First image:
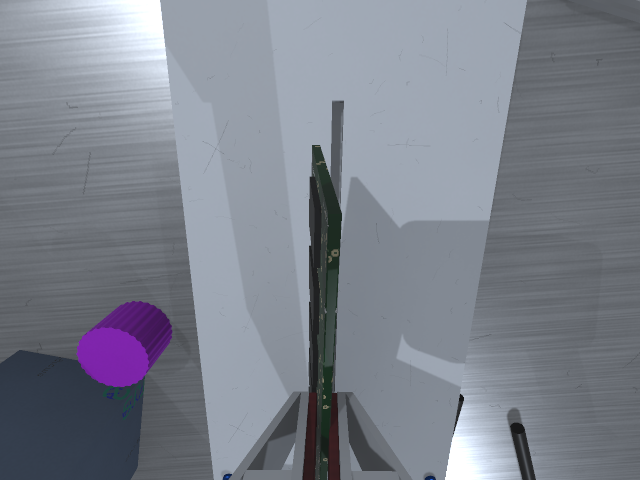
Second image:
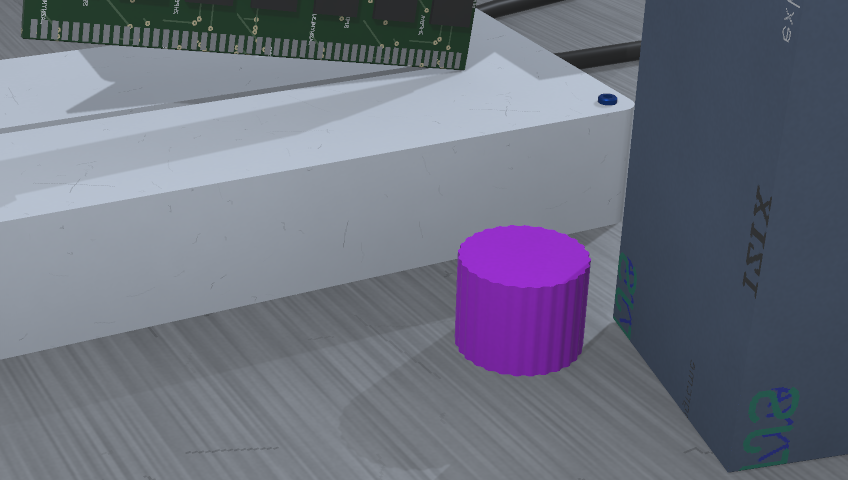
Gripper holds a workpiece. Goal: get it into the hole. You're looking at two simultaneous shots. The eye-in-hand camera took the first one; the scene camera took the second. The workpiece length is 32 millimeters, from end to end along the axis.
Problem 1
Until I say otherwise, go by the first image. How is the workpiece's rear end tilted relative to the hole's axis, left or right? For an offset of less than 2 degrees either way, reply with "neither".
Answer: Right
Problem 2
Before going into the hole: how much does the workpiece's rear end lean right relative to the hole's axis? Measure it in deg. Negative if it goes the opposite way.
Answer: 6
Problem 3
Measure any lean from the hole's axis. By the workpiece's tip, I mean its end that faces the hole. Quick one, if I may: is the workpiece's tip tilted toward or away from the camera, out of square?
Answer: Toward
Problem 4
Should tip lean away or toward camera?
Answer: away
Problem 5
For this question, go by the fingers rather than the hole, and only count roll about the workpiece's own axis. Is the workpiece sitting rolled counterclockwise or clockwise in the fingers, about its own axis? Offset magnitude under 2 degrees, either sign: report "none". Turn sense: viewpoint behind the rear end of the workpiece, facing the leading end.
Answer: none
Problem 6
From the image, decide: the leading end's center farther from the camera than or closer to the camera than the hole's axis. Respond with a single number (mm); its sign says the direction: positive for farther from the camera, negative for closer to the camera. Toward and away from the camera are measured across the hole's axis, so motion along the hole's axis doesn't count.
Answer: 8
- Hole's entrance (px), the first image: (333, 285)
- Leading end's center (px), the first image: (313, 329)
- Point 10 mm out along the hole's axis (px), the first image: (333, 302)
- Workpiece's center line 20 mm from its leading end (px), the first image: (319, 395)
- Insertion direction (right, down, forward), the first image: [-0.01, -0.30, 0.95]
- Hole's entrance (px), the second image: (218, 98)
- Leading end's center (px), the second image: (261, 55)
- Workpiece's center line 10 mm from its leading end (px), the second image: (267, 8)
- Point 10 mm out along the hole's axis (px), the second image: (216, 53)
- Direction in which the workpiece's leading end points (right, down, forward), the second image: [-0.16, 0.95, 0.29]
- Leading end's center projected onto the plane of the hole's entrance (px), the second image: (263, 100)
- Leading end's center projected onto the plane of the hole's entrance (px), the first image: (315, 310)
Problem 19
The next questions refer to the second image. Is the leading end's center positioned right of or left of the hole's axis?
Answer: Right
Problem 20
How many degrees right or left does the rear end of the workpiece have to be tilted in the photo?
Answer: 9° left.
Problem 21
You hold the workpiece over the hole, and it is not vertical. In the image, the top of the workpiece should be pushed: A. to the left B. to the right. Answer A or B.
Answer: A
